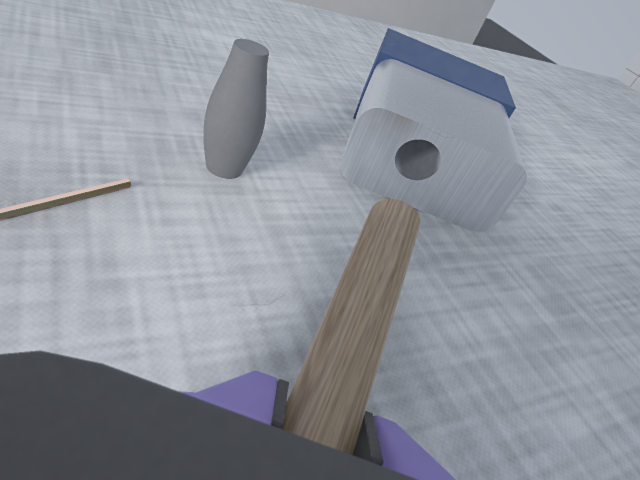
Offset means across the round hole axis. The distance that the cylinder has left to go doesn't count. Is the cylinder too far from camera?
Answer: No
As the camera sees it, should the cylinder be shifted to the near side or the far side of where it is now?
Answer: the far side
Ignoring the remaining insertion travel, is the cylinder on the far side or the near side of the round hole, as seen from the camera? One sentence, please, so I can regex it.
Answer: It is on the near side.
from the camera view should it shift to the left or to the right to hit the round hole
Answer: to the right
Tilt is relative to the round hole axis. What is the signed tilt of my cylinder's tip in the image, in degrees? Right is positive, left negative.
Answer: 8.6°
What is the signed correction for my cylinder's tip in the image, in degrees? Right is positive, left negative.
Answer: -8.6°
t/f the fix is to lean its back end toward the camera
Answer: true
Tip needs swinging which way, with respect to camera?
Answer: Away from the camera.
